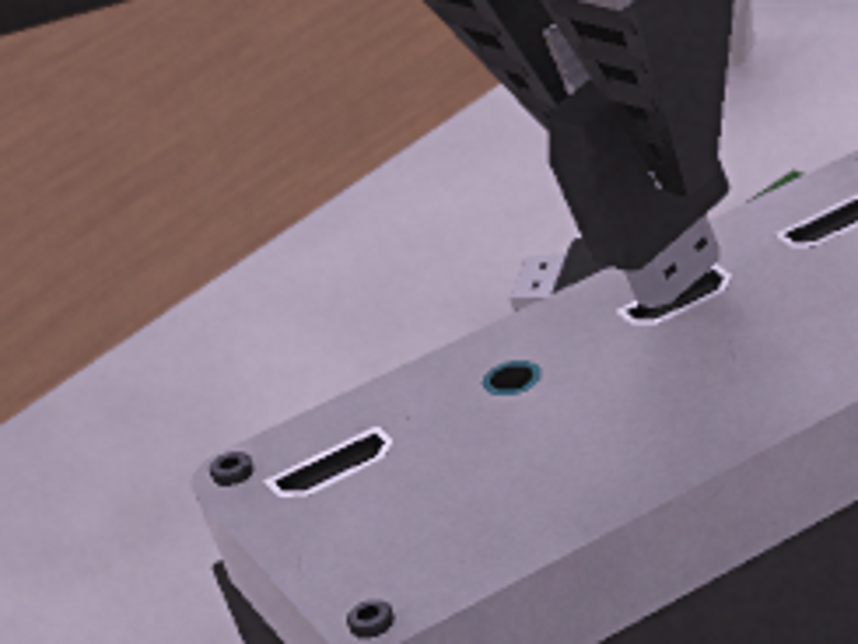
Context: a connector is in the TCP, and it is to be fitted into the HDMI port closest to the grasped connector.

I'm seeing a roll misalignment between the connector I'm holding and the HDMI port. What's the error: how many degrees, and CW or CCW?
14° CCW
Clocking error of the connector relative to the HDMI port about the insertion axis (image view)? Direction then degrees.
CCW 14 deg
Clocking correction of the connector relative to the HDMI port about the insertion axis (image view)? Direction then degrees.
CW 14 deg
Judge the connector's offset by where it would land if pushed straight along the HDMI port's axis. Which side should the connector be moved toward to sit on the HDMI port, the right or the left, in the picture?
left
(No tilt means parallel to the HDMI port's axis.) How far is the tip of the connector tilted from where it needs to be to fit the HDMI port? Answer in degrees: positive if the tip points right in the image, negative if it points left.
+8°
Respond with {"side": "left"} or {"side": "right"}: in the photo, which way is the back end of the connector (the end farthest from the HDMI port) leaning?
{"side": "left"}
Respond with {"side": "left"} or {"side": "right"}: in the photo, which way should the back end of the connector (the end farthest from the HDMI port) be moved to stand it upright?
{"side": "right"}
